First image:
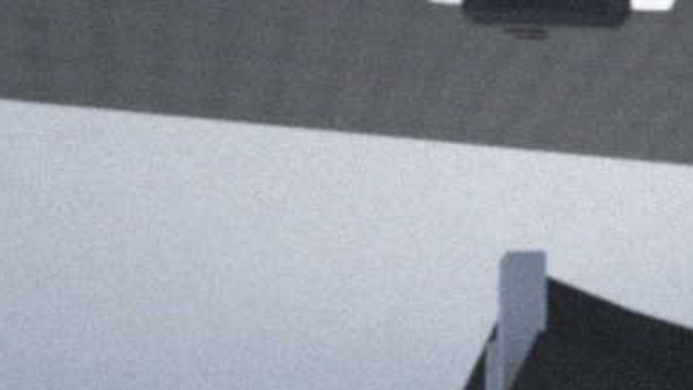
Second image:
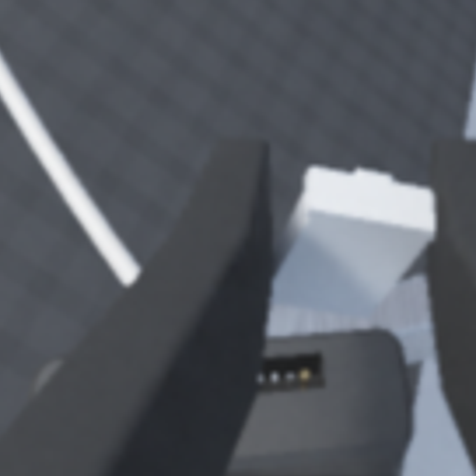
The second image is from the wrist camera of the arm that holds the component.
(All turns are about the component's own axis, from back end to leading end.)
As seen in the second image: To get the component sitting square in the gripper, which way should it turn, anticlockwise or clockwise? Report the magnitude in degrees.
0 degrees
